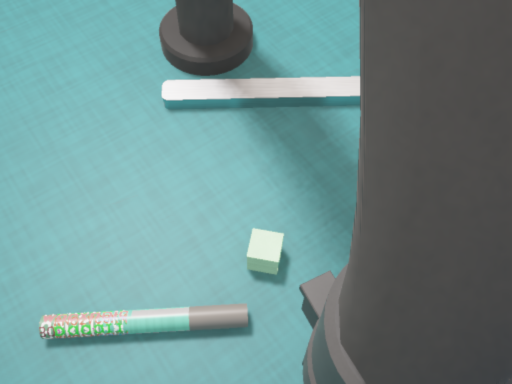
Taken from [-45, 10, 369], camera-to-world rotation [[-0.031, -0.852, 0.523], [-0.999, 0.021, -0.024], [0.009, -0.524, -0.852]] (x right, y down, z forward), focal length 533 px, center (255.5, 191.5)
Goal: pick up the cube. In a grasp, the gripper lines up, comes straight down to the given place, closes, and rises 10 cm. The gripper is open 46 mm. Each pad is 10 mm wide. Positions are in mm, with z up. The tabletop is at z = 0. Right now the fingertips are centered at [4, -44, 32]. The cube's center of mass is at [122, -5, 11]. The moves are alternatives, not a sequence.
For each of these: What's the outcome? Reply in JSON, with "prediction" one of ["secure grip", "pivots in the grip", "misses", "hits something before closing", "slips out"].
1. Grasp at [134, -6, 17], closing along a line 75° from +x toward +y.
{"prediction": "secure grip"}
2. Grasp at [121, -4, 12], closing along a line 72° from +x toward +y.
{"prediction": "secure grip"}
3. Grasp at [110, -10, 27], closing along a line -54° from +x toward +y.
{"prediction": "misses"}
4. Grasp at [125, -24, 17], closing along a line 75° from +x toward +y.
{"prediction": "hits something before closing"}
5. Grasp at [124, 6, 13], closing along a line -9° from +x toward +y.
{"prediction": "secure grip"}
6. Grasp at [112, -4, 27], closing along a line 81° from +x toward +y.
{"prediction": "misses"}
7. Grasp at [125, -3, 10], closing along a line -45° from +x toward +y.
{"prediction": "secure grip"}
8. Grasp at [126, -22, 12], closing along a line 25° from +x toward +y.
{"prediction": "slips out"}
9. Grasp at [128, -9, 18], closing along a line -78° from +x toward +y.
{"prediction": "secure grip"}
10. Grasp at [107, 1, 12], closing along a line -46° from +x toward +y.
{"prediction": "hits something before closing"}
